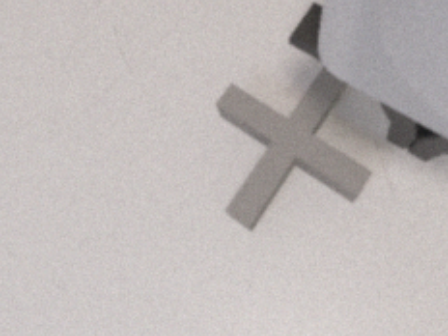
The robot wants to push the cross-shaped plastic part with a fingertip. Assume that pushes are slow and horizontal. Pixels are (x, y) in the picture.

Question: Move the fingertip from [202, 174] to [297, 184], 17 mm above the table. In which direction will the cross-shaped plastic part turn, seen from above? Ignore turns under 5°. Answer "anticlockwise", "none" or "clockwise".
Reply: anticlockwise
